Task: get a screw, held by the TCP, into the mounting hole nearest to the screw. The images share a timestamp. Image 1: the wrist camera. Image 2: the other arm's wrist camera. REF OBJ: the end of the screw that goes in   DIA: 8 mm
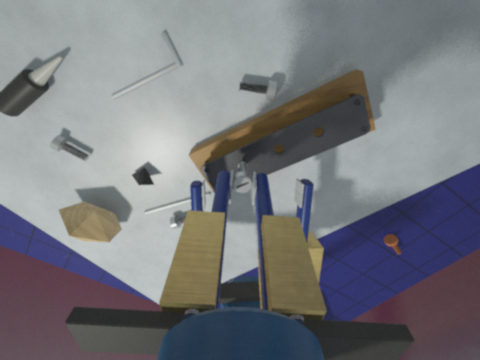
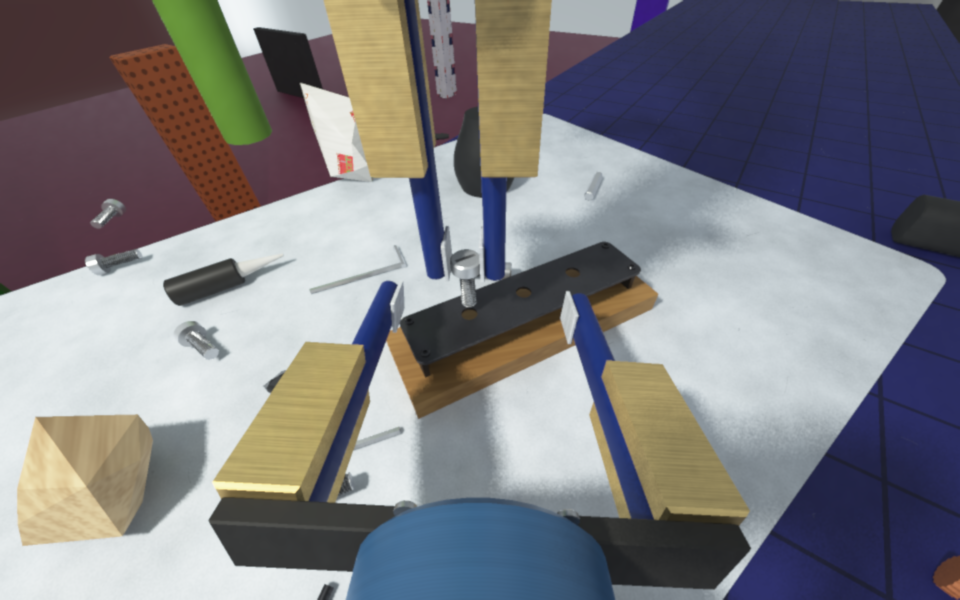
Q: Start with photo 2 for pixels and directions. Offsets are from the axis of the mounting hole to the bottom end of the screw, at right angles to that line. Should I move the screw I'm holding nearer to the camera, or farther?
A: I should move it nearer.
